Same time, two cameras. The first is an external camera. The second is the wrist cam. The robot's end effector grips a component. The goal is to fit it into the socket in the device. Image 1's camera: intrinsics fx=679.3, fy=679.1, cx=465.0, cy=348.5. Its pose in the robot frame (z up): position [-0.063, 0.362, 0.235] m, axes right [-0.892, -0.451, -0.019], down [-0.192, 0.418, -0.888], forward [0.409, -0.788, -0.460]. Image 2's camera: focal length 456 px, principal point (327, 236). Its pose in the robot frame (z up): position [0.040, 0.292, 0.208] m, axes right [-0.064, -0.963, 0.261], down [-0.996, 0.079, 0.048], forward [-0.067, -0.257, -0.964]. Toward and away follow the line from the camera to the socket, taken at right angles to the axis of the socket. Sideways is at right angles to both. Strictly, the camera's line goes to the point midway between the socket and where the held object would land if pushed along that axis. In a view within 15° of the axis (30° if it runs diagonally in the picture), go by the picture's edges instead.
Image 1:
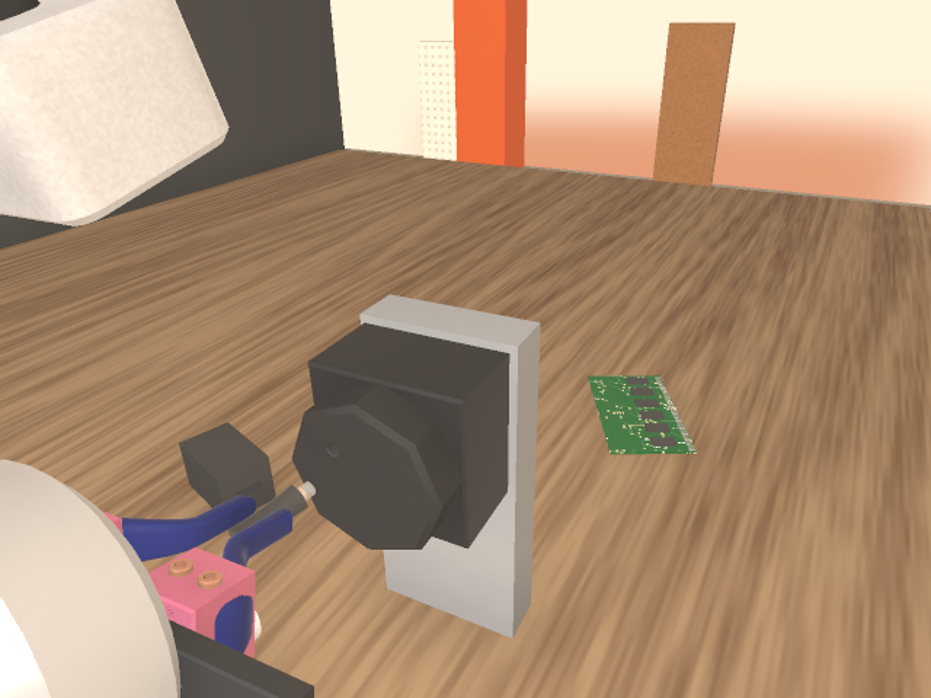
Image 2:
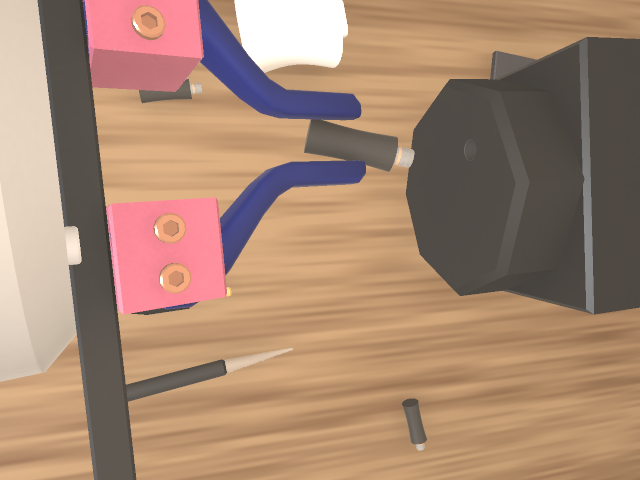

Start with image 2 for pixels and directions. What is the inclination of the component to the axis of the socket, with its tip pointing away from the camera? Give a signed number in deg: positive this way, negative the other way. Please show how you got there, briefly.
If it were straight, the component would be seen about 64° from end-on
It's seen about 75° from end-on
Its back end leans 75 - 64 = 11° away from the camera, so its tip points toward the camera
Answer: -11
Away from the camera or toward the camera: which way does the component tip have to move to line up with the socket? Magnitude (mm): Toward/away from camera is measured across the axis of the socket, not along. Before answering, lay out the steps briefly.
Image 2: tip at (411, 158), socket at (470, 149)
Image 1: tip at (311, 487), socket at (333, 449)
Let g be the gap along the axis, d the offset away from image 2's camera, and s the offset downward in image 2
s ≈ 1.5 mm
In image 2 it looks 13.1 mm out along the axis: 0.84 g + 0.54 d = 13.1
In image 1 it looks 4.1 mm across the axis (down is positive): 0.61 d + 0.8 s = 4.1
Solving: g = 12.5 mm, d = 4.8 mm
Answer: toward, 4.8 mm
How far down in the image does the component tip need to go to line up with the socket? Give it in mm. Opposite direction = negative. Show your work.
Tip at (411, 158), socket at (470, 149)
Gap along the axis ≈ 12.6 mm
Pushed straight in, it lands at (459, 156)
Its miss has a component of 6.7 px down in the image
Scale that way ≈ 4.32 px/mm
Offset = 6.7 / 4.32 = 1.6 mm
Answer: -1.6
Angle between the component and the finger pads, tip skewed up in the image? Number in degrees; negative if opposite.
-17
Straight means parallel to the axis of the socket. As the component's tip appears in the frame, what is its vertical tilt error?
Tip tilted down
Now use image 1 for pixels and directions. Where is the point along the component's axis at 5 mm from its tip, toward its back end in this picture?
(297, 497)
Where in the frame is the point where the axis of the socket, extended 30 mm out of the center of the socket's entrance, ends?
(264, 509)
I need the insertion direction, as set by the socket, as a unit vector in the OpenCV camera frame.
[0.45, -0.42, 0.79]
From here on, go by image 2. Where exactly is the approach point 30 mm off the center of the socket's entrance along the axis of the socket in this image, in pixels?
(346, 154)
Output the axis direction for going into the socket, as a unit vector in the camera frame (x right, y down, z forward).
[0.96, -0.08, 0.26]
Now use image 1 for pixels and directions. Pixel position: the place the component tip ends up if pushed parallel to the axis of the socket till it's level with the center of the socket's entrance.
(337, 463)
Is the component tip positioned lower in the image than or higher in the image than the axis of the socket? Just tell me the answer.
lower
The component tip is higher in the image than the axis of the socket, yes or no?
no
